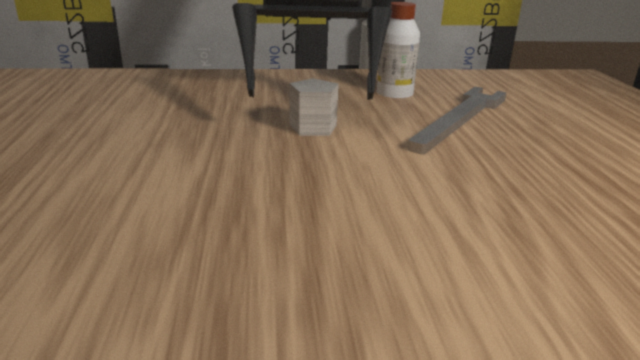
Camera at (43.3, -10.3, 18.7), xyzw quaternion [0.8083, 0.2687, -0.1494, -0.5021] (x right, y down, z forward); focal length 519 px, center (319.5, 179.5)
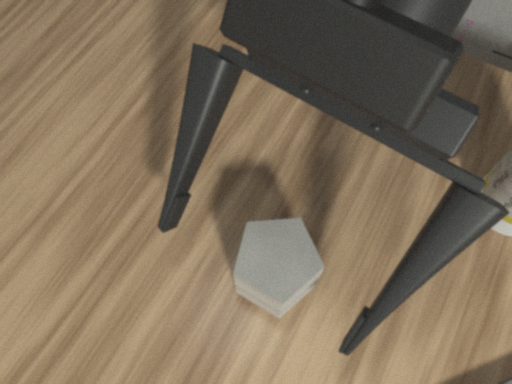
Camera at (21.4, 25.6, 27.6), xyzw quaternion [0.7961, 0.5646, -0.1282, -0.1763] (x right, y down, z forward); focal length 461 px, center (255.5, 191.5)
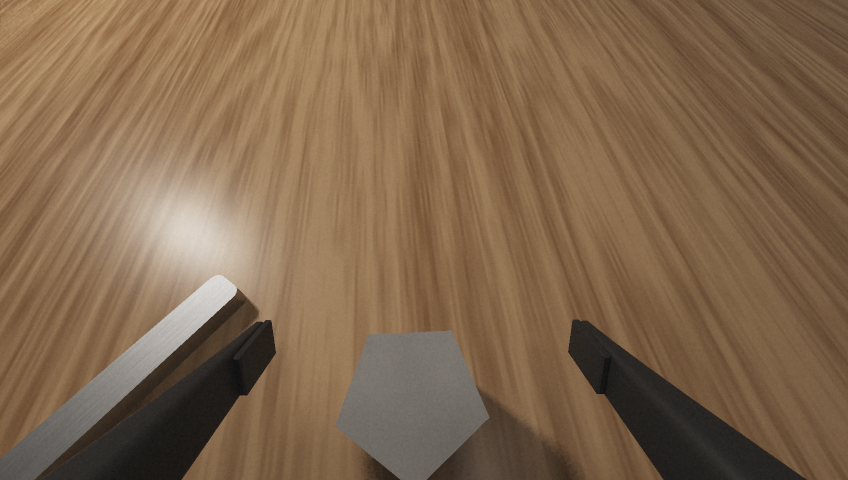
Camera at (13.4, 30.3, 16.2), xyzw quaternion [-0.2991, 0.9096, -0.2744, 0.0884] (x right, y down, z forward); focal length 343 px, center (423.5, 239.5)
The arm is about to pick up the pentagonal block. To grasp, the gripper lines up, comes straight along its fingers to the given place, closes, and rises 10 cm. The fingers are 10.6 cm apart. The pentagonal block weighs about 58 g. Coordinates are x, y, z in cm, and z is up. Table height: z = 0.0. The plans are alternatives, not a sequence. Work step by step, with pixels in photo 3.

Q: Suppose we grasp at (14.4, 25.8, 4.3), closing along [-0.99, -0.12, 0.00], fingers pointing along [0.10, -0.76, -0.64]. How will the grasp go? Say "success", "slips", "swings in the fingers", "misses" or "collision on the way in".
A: Open fingertips: (353, 263) and (631, 407)
Their height above the table: 4.3 cm
Way in: clear.
The fingers overlap it by 0.7 cm from their tips.
They meet a corner or a slope.
That's too steep for friction to hold.
Answer: slips

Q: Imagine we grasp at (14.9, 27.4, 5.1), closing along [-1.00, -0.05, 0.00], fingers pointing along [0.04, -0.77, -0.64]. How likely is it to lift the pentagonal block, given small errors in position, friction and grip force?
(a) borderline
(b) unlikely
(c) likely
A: Open fingertips: (317, 266) and (604, 455)
Their height above the table: 5.1 cm
Way in: clear.
Between the pads: nothing. They close 0.4 cm to the side of it.
Answer: b
